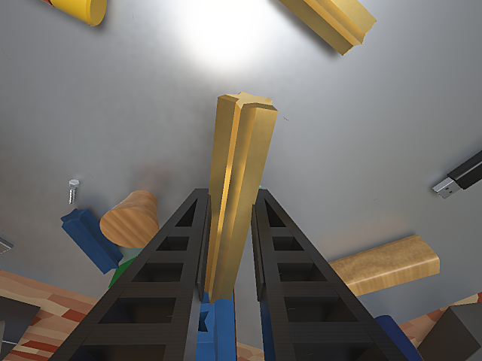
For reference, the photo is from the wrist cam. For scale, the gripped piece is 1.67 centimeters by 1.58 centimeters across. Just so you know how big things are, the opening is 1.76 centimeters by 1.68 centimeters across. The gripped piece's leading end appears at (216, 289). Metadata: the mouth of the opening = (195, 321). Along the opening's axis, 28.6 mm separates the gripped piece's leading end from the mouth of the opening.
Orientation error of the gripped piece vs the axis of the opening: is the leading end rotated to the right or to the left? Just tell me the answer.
Left
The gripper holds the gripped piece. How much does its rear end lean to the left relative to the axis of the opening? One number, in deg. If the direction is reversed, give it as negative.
-7
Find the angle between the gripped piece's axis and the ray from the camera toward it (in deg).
30°
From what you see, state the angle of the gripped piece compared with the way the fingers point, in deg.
92°
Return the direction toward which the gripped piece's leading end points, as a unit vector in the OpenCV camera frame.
[-0.15, 0.82, 0.55]
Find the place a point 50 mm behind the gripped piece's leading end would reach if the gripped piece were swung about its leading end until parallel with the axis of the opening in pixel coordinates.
(212, 216)
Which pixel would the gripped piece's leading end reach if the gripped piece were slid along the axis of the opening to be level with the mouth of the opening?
(218, 317)
